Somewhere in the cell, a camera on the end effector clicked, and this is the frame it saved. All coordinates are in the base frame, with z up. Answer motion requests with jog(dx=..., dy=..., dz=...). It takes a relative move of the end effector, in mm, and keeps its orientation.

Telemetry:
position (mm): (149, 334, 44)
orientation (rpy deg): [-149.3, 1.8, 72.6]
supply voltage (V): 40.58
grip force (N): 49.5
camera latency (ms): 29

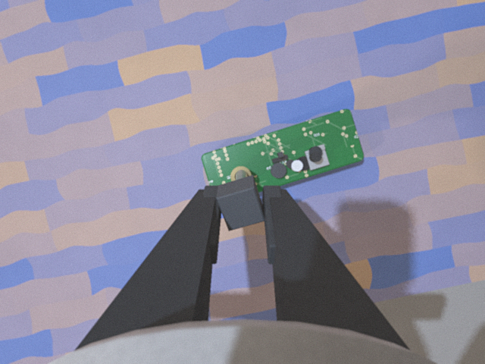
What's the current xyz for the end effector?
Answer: (149, 334, 44)
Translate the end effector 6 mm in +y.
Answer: jog(dx=0, dy=6, dz=0)
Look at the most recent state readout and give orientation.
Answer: [-149.3, 1.8, 72.6]
